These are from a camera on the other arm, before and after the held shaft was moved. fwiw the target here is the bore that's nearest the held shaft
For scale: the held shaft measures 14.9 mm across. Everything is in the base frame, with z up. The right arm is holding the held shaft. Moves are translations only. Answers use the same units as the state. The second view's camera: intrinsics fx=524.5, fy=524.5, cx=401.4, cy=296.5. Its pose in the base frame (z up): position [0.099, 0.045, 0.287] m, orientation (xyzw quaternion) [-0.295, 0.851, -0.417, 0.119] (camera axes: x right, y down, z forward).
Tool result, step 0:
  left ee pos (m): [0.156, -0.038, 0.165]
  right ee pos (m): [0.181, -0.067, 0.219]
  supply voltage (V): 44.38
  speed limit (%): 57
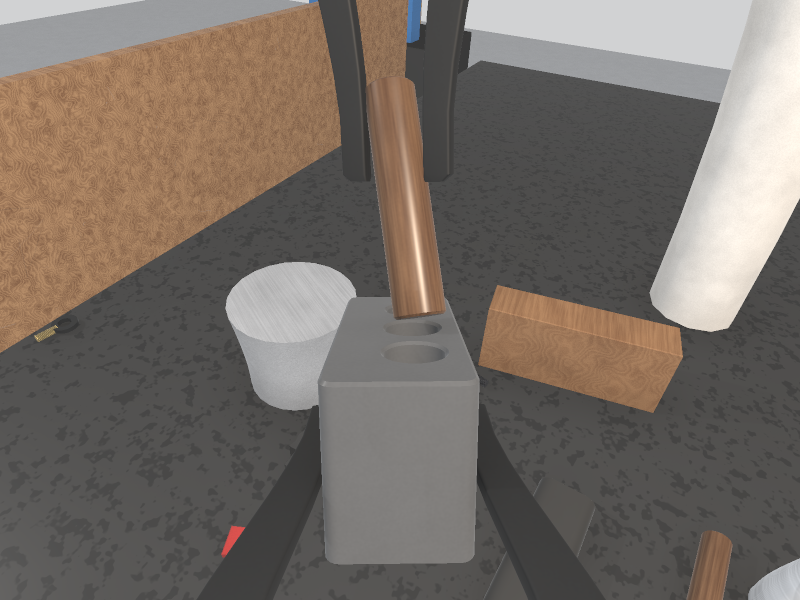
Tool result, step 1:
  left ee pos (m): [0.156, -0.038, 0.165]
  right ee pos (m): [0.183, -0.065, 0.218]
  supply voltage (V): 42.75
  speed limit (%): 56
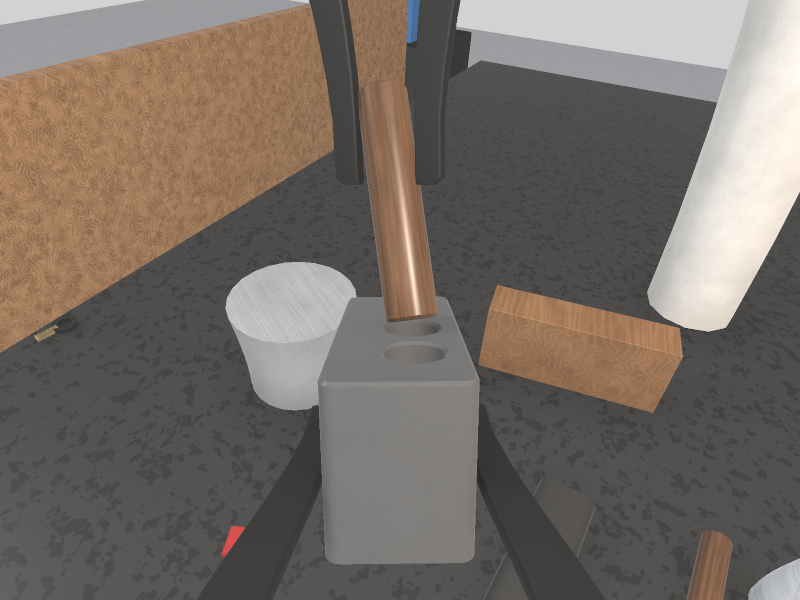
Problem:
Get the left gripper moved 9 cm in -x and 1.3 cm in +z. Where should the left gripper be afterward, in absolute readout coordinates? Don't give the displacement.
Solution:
[0.066, -0.038, 0.178]
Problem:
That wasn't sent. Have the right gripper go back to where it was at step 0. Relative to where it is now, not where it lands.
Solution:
[-0.002, -0.002, 0.001]
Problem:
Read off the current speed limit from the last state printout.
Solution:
56%
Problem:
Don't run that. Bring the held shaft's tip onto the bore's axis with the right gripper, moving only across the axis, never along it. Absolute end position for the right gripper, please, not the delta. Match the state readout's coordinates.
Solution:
[0.183, -0.065, 0.218]
